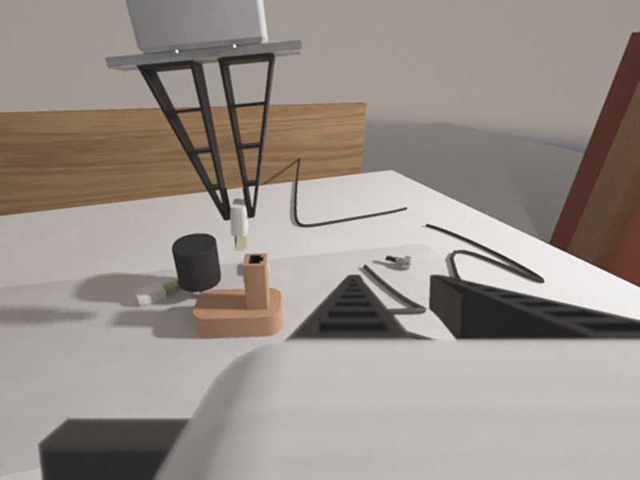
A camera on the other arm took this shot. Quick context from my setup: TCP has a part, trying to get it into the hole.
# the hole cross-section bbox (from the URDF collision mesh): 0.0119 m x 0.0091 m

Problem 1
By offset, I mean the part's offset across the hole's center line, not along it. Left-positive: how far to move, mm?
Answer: -10.7 mm
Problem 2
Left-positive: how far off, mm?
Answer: 10.7 mm
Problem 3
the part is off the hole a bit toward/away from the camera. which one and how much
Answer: away, 3.2 mm
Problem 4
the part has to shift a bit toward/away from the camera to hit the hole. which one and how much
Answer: toward, 3.2 mm
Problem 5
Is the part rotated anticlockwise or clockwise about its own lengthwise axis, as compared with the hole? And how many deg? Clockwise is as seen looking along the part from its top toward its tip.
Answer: Unclear from this view: probably between 23° clockwise and 8° anticlockwise. I'd look again from closer, or from another side.
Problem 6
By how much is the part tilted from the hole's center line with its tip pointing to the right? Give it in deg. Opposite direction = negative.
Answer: -4
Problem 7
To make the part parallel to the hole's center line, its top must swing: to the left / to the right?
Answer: Left
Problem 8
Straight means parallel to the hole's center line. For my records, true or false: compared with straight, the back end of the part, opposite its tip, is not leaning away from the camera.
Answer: True
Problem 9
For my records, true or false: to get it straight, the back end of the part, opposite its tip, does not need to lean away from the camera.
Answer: False
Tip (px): (240, 246)
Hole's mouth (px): (255, 259)
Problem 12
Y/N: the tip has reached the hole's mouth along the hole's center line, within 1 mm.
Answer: No
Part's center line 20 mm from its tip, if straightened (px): (237, 224)
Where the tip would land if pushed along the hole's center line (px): (241, 258)
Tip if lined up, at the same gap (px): (254, 247)
